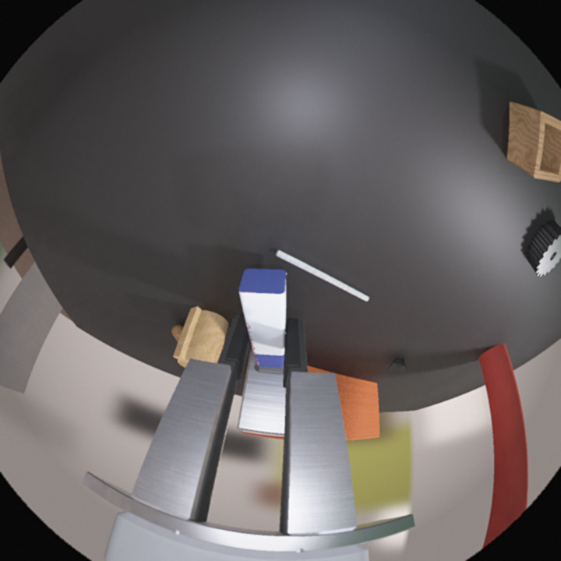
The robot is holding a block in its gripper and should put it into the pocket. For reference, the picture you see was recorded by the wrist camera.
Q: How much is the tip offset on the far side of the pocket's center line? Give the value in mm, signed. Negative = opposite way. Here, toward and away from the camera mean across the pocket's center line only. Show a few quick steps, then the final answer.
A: Tip at (271, 357), pocket at (271, 360)
Gap along the axis ≈ 13.0 mm
Pushed straight in, it lands at (270, 363)
Its miss has a component of 2.2 px toward the camera
Scale that way ≈ 1.1 px/mm
Offset = 2.2 / 1.1 = 2.0 mm
Answer: -2.0

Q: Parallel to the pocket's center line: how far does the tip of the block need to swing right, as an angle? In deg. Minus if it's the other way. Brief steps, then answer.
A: Tip at (271, 357)
50 mm back along its center line: (267, 320)
If it were straight, that would be at (271, 326)
The difference has a component of 4.3 px left
At about 1.71 px/mm, that's 4.3 / 1.71 = 2.5 mm
Its back end leans asin(2.5 / 50) = 3° that way, so its tip points right
Answer: -3

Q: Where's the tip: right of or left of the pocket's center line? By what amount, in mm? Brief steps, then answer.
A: Tip at (271, 357), pocket at (271, 360)
Gap along the axis ≈ 13.0 mm
Pushed straight in, it lands at (270, 363)
Its miss has a component of 0.3 px left
Scale that way ≈ 1.2 px/mm
Offset = 0.3 / 1.2 = 0.2 mm
Answer: Left, 0.2 mm

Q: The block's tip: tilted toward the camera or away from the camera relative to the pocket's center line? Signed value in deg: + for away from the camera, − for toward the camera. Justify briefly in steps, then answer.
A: Tip at (271, 357)
50 mm back along its center line: (267, 320)
If it were straight, that would be at (271, 326)
The difference has a component of 6.0 px away from the camera
At about 1.47 px/mm, that's 6.0 / 1.47 = 4.1 mm
Its back end leans asin(4.1 / 50) = 5° that way, so its tip points toward the camera
Answer: -5
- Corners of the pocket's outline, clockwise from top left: (258, 347), (287, 351), (285, 374), (254, 370)
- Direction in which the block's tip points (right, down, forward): [0.02, 0.74, 0.68]
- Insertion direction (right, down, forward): [-0.03, 0.68, 0.73]
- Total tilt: 6°
